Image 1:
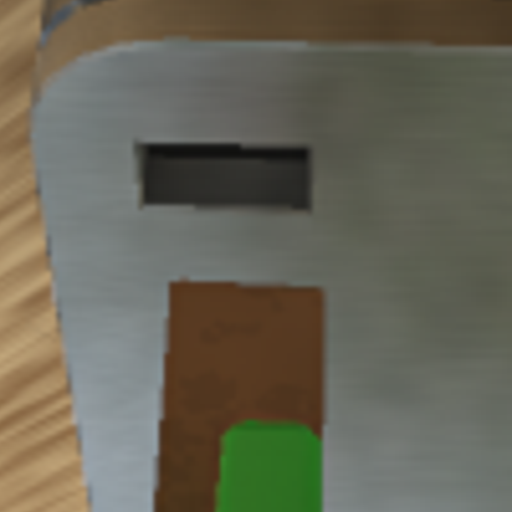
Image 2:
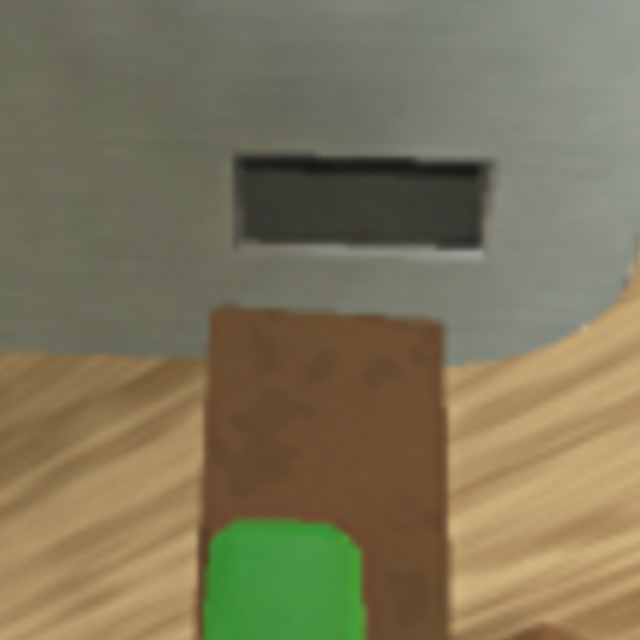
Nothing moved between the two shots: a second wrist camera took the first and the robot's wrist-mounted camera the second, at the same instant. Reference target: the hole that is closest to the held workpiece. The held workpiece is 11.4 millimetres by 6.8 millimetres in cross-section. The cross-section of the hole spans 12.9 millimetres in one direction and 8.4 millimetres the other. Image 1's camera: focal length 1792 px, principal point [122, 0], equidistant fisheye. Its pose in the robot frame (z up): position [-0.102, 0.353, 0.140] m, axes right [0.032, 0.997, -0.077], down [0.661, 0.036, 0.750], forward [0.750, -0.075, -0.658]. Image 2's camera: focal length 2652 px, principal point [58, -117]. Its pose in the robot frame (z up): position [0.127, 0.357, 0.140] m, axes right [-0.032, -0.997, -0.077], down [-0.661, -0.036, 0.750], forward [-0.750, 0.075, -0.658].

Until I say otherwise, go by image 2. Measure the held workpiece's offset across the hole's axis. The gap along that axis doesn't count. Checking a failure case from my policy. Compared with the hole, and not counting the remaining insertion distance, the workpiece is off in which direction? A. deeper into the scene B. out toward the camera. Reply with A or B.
B
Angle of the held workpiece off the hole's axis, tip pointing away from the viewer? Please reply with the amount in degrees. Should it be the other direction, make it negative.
0
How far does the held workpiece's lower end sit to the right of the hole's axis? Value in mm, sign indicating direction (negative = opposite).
-2.0
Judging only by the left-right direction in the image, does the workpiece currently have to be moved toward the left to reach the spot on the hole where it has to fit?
No
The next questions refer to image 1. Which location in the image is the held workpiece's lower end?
[246, 302]
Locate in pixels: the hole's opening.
[224, 179]
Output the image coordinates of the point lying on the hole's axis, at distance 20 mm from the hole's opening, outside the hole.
[212, 409]
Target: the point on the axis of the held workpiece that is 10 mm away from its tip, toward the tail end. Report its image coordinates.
[241, 420]
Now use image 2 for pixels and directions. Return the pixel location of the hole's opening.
[362, 207]
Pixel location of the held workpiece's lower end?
[322, 341]
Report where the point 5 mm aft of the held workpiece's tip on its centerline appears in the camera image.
[321, 430]
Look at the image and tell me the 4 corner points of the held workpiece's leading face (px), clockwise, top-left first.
[224, 306], [427, 317], [418, 375], [221, 363]
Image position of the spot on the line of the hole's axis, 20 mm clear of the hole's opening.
[361, 556]
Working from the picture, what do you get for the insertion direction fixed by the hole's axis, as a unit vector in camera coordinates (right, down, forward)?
[0.08, -0.75, 0.66]
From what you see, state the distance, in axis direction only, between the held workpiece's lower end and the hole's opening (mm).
9.6 mm
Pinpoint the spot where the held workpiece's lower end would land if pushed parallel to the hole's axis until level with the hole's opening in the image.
[324, 181]
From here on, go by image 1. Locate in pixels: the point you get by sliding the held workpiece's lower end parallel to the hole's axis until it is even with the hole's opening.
[251, 197]
